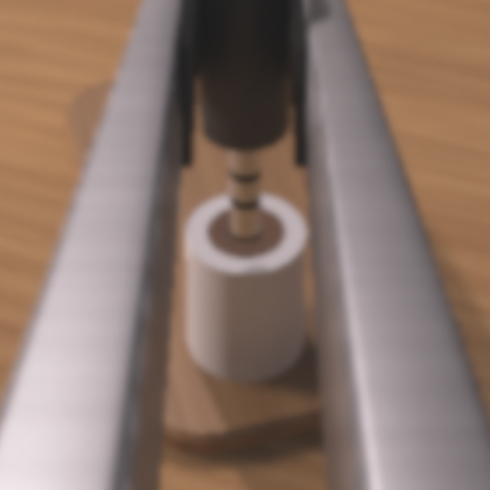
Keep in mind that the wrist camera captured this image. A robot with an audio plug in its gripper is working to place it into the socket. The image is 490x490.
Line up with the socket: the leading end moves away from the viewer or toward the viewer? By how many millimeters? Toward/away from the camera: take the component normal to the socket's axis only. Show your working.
Leading end at (245, 231), socket at (246, 231)
Gap along the axis ≈ 3.4 mm
Pushed straight in, it lands at (245, 257)
Its miss has a component of 25.6 px toward the viewer
Scale that way ≈ 5.92 px/mm
Offset = 25.6 / 5.92 = 4.3 mm
So: away, 4.3 mm

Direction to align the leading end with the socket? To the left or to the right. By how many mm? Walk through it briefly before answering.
Leading end at (245, 231), socket at (246, 231)
Gap along the axis ≈ 3.4 mm
Pushed straight in, it lands at (245, 257)
Its miss has a component of 0.0 px to the left
Scale that way ≈ 8.67 px/mm
Offset = 0.0 / 8.67 = 0.0 mm
So: 0.0 mm

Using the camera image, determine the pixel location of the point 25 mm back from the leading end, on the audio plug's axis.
(244, 36)

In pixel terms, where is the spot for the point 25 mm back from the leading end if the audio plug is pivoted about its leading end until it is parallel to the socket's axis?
(246, 36)
